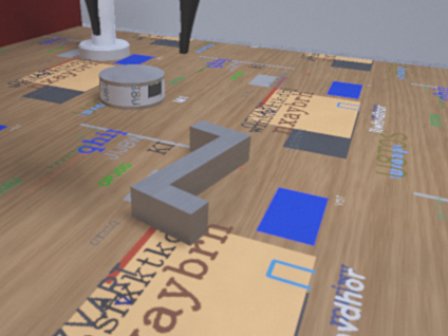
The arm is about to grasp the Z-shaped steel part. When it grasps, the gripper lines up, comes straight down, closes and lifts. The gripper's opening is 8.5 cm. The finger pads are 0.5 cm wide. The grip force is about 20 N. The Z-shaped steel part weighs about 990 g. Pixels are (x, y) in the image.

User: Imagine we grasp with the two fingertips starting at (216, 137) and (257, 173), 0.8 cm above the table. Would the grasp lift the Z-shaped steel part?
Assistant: No.
